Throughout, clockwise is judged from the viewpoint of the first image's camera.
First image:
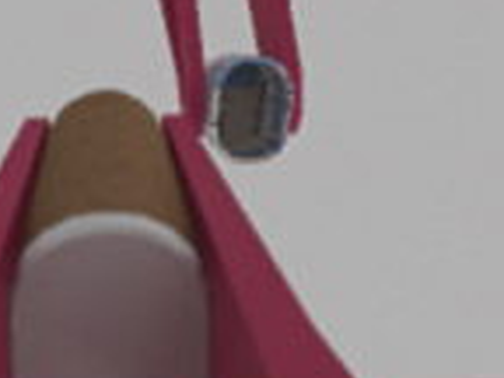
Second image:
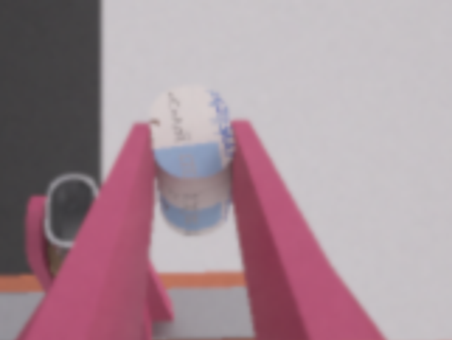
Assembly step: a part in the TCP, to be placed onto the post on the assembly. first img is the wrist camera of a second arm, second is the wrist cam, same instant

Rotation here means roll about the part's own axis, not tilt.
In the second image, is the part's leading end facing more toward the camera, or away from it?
Away

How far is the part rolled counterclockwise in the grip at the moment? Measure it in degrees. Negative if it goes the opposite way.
-6
